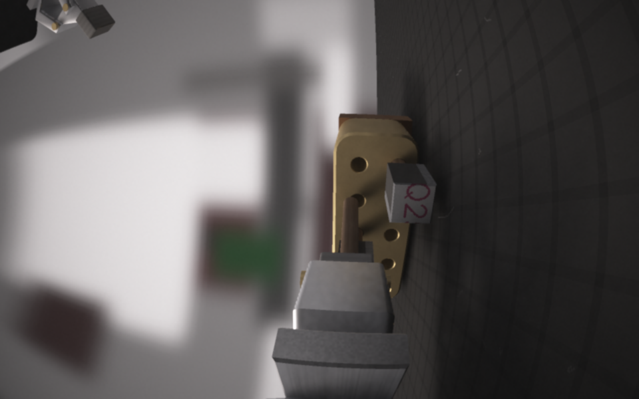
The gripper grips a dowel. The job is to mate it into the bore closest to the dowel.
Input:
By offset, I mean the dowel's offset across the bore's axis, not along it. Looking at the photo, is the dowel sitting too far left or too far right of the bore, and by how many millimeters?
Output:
Too far left, 3.3 mm

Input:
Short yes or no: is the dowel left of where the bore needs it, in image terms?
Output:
Yes

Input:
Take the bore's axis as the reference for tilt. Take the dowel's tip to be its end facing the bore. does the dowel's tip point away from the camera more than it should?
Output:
no

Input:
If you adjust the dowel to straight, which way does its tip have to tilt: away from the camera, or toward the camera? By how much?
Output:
Away from the camera, 9 degrees

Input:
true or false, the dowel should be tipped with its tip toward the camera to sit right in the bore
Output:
false
